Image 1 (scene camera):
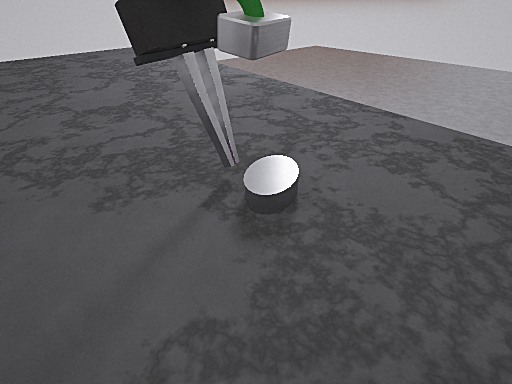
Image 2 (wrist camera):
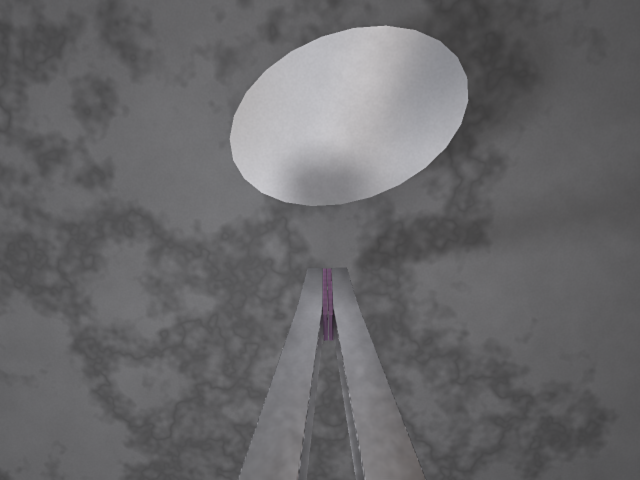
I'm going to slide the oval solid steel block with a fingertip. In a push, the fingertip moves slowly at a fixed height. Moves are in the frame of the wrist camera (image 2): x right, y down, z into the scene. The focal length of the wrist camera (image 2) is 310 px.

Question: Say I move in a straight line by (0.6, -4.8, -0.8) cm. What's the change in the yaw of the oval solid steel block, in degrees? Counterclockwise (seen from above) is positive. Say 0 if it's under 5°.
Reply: 0

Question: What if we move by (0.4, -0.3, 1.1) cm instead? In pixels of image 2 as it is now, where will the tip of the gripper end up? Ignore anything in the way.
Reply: (337, 269)

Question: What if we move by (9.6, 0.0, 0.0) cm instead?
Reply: (604, 280)

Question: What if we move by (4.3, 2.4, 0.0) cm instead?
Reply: (450, 349)

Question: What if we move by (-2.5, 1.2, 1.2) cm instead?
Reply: (262, 308)

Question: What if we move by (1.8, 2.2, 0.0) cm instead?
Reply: (379, 344)
